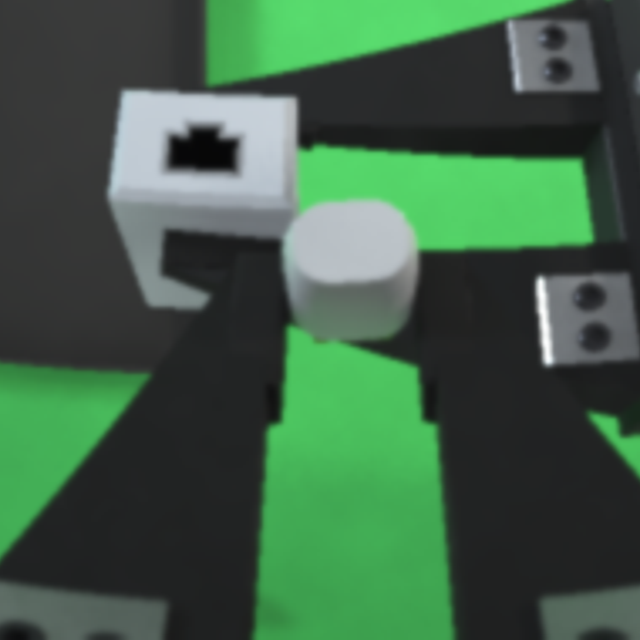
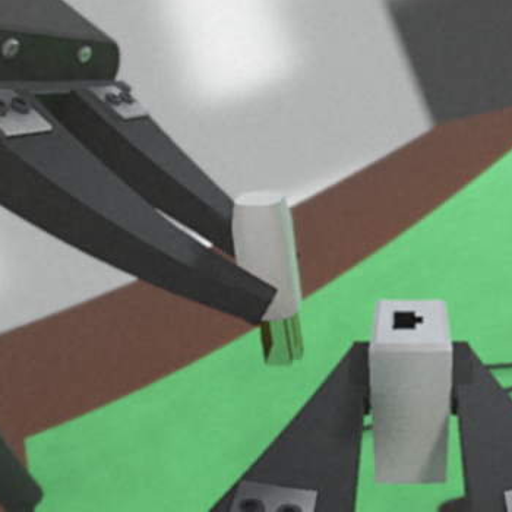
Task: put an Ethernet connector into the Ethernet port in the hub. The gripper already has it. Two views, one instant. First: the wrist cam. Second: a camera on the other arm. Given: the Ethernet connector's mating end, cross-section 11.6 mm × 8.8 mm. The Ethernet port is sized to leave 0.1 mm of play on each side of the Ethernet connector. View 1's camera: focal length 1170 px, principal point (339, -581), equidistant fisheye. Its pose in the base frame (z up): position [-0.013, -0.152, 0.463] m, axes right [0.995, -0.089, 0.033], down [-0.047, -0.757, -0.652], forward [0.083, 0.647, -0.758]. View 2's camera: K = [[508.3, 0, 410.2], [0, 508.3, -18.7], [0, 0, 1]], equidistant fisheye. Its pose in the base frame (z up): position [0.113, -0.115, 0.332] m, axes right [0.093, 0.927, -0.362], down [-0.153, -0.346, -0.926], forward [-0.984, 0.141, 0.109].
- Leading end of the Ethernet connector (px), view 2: (282, 355)
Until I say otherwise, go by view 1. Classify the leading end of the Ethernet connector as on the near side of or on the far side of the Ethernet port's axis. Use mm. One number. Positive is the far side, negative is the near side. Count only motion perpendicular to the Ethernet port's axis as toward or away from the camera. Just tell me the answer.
-33.4
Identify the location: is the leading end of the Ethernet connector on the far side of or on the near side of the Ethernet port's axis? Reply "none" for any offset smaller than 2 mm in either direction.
Near side
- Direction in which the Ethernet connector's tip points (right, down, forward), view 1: [0.01, 0.85, 0.53]
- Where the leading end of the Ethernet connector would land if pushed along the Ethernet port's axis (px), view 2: (282, 357)
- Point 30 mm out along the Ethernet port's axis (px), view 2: (403, 231)
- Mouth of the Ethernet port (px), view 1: (202, 154)
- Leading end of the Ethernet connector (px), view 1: (351, 322)
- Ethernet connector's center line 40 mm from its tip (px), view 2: (261, 216)
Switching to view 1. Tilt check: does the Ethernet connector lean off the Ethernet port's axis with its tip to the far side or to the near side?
Far side
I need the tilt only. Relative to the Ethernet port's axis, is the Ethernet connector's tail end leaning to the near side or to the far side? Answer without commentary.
Near side
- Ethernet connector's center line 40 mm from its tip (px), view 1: (350, 251)
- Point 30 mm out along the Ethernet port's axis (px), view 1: (187, 69)
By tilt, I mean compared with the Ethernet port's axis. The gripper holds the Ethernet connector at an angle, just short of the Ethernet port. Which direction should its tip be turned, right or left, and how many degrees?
Left, 2 degrees
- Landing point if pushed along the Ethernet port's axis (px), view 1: (351, 323)
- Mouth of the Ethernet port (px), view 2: (404, 320)
